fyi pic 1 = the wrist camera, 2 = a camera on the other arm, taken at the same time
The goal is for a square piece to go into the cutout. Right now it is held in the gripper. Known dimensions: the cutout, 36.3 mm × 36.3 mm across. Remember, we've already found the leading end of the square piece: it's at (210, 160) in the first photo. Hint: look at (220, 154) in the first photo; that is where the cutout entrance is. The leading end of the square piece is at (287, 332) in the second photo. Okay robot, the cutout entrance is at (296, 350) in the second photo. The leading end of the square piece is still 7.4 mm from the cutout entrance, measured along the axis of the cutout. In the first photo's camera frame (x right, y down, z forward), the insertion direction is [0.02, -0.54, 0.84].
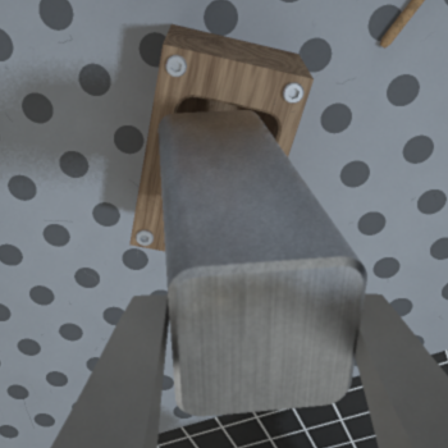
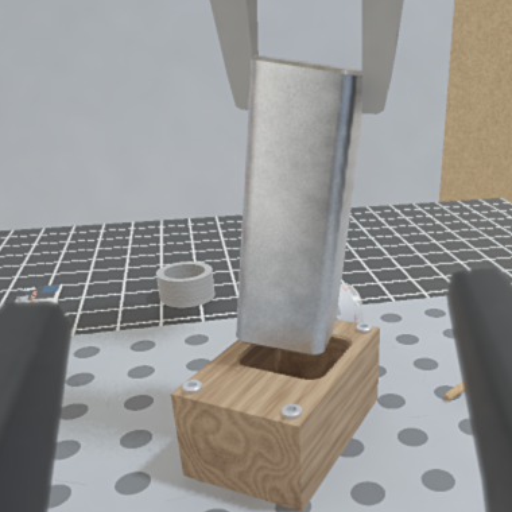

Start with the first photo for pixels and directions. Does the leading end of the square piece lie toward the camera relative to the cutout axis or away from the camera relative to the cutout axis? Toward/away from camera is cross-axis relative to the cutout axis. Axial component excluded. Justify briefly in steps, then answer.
The first photo: leading end at (210, 160), cutout at (220, 154)
The second photo: leading end at (287, 332), cutout at (296, 350)
Let g be the gap along the axis, d the offset away from the first photo's camera, and s the offset to the right in the first photo
s ≈ -3.4 mm
In the first photo it looks 2.0 mm out along the axis: 0.39 g + 0.92 d + 0.02 s = 2.0
In the second photo it looks 7.3 mm out along the axis: 0.88 g - 0.46 d - 0.12 s = 7.3
Solving: g = 7.4 mm, d = -0.9 mm
Answer: Toward

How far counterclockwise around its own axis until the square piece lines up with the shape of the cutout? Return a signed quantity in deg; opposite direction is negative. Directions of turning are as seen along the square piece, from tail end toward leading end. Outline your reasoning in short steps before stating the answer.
Across its leading end, its midline runs from (164, 162) to (255, 157)
Matched to the cutout, that would run from (164, 152) to (254, 168)
So it's rolled about 14° counterclockwise
Answer: -14

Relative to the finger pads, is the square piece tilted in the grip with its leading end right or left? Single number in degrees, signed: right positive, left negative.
-7

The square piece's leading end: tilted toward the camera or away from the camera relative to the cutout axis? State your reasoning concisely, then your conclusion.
Leading end at (210, 160)
50 mm back along its center line: (230, 225)
If it were straight, that would be at (208, 235)
The difference has a component of 9.9 px toward the camera
At about 3.24 px/mm, that's 9.9 / 3.24 = 3.1 mm
Its tail end leans asin(3.1 / 50) = 4° that way, so its leading end points away from the camera
Answer: Away

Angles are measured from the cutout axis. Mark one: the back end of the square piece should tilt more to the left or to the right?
left

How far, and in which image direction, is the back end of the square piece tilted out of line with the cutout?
7° to the right

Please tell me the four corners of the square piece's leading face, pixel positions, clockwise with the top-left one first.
(160, 116), (257, 111), (254, 199), (166, 205)

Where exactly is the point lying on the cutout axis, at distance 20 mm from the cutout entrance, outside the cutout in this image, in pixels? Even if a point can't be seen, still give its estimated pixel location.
(220, 178)

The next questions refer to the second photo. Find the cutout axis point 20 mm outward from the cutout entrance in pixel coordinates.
(294, 305)

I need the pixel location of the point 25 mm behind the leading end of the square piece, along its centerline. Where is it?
(293, 273)

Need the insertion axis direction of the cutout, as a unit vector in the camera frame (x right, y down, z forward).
[-0.01, 0.88, 0.47]

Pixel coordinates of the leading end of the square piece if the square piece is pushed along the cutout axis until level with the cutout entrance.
(288, 348)

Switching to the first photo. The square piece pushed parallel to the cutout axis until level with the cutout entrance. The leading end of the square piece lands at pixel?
(210, 152)

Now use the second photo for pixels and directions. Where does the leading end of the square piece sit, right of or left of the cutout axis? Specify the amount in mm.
3.1 mm left

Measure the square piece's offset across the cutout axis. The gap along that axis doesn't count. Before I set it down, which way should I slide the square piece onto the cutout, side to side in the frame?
Right

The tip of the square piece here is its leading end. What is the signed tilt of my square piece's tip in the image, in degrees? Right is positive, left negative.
-7°

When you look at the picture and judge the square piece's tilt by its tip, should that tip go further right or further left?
The tip should go further right.
